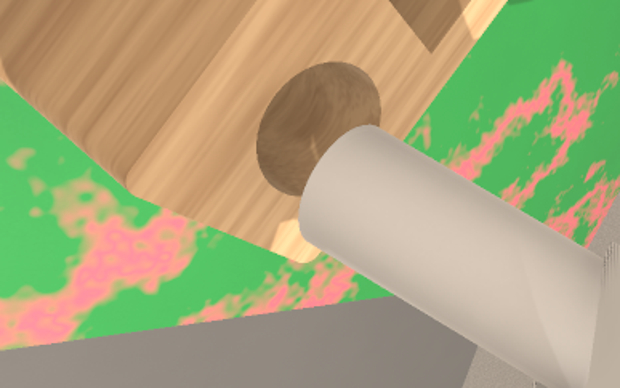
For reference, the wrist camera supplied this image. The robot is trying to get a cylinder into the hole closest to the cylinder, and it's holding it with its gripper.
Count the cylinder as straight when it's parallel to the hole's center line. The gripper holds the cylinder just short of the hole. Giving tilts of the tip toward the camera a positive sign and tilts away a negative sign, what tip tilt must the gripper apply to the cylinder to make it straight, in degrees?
-11.3°

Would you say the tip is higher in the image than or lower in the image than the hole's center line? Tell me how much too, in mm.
5 mm lower

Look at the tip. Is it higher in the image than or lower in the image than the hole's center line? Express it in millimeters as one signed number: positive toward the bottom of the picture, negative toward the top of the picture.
5
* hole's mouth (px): (323, 132)
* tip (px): (346, 186)
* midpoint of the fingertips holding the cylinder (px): (596, 317)
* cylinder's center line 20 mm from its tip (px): (452, 249)
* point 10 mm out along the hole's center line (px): (365, 163)
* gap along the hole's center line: 10 mm
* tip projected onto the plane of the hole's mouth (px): (306, 156)
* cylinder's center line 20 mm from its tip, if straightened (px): (435, 254)
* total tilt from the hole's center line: 12.8°
